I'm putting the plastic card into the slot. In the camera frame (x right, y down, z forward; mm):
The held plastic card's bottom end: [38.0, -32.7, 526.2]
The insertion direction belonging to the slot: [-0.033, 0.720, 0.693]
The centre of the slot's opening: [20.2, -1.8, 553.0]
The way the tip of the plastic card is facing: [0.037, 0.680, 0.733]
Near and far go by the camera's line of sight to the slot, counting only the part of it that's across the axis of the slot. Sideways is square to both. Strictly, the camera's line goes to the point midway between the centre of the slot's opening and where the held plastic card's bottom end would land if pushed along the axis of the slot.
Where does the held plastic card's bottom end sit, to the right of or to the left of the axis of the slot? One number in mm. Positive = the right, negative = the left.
16.1
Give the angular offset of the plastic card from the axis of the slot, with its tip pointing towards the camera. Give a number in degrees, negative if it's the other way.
-4
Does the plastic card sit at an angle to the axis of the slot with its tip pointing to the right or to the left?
right
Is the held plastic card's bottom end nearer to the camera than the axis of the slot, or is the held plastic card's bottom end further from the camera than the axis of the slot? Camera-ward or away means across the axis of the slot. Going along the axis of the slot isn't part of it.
further
